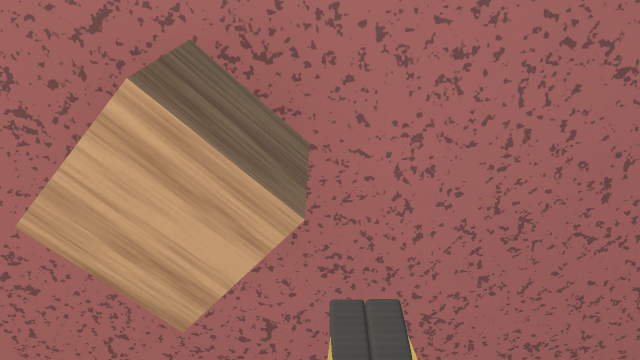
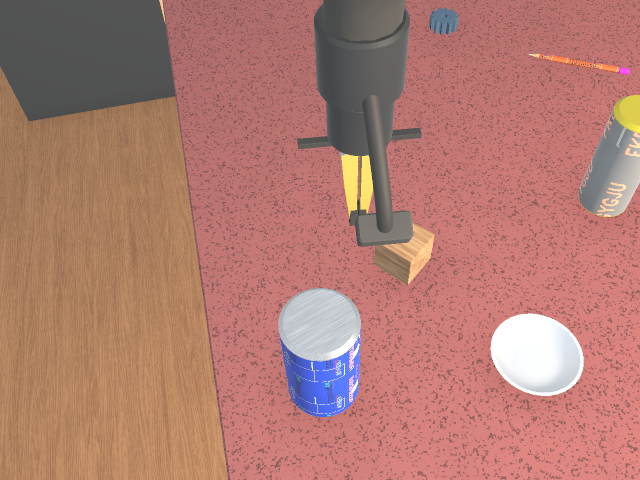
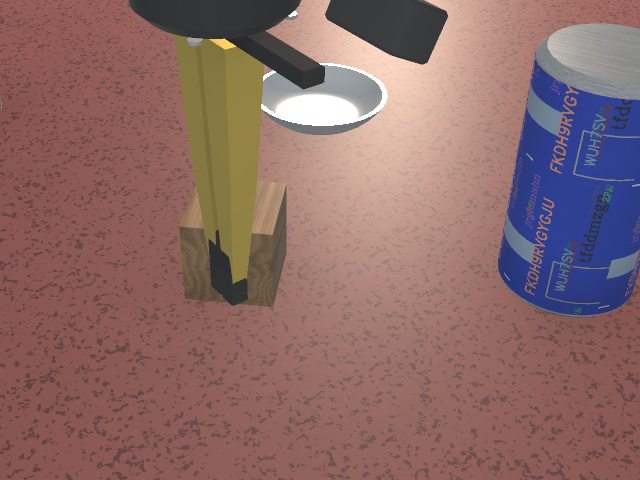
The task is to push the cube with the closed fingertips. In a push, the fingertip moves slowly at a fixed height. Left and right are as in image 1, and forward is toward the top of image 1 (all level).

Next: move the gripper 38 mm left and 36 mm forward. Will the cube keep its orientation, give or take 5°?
No
